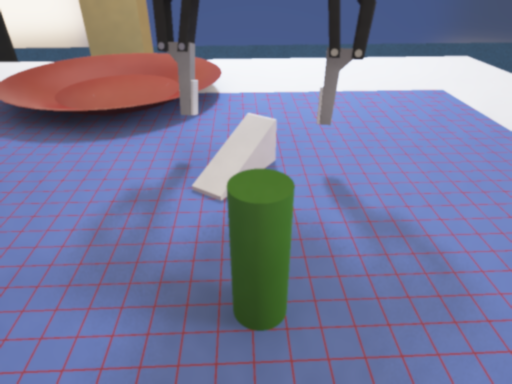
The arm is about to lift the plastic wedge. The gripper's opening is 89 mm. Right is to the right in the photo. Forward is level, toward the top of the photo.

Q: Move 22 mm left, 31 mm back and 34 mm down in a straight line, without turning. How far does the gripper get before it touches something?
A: About 41 mm
